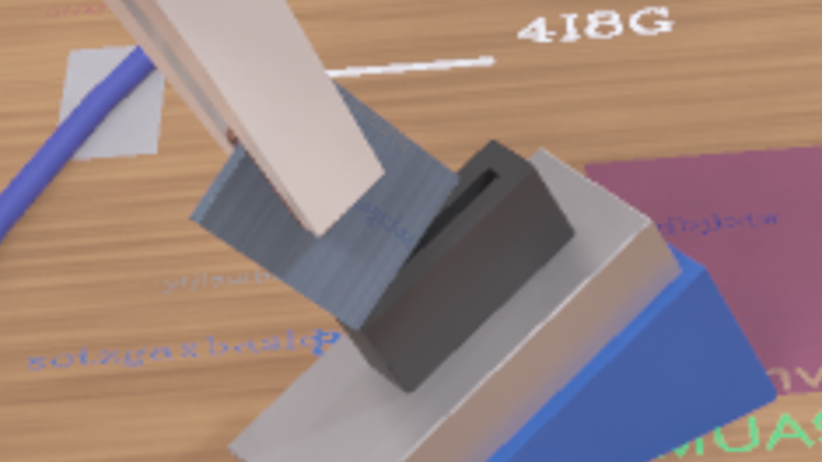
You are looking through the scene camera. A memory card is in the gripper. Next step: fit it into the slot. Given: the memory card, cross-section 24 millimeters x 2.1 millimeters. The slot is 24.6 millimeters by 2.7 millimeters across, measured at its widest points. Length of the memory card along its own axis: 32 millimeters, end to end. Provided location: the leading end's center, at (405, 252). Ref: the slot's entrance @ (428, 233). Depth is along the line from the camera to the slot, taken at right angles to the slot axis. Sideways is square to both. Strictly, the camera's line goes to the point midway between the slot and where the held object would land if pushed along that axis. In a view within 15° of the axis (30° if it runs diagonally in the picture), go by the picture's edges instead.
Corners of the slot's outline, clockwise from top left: (356, 292), (488, 167), (500, 175), (367, 301)
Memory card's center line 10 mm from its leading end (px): (357, 218)
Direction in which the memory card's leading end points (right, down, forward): [0.54, 0.33, 0.77]
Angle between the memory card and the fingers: 15.0 degrees
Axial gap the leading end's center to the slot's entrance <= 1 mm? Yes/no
No
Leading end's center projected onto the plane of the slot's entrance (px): (426, 282)
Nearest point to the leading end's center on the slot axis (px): (408, 203)
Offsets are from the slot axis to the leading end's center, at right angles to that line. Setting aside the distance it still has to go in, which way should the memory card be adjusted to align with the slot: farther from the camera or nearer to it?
Farther
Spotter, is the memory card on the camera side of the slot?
Yes
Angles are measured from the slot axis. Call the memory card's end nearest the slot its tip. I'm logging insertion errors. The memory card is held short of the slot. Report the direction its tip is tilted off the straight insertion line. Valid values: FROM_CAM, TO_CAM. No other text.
FROM_CAM
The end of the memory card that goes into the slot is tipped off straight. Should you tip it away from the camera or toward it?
toward
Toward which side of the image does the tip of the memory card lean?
Right
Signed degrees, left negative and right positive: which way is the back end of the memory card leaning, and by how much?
-14.5°
